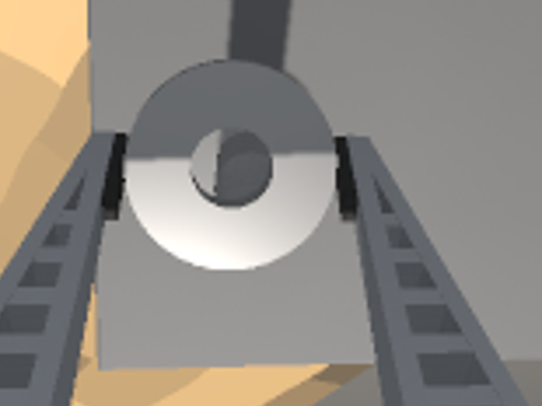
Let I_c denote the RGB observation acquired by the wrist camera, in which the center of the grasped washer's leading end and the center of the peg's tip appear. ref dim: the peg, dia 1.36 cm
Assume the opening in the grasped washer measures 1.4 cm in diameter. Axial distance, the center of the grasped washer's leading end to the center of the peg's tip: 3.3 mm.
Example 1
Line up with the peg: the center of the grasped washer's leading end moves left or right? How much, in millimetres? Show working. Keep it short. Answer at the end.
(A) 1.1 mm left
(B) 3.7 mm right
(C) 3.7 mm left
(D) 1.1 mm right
Leading end at (230, 161), peg at (251, 191)
Gap along the axis ≈ 3.3 mm
Pushed straight on, it lands at (230, 159)
Its miss has a component of 20.3 px left
Scale that way ≈ 5.53 px/mm
Offset = 20.3 / 5.53 = 3.7 mm
Answer: B

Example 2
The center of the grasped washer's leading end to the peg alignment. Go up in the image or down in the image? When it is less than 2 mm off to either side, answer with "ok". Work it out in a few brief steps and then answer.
Leading end at (230, 161), peg at (251, 191)
Gap along the axis ≈ 3.3 mm
Pushed straight on, it lands at (230, 159)
Its miss has a component of 32.2 px up in the image
Scale that way ≈ 5.47 px/mm
Offset = 32.2 / 5.47 = 5.9 mm
Answer: Down
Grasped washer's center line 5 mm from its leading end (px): (232, 167)
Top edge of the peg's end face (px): (250, 165)
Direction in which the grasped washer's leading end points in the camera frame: [-0.11, -0.18, 0.98]
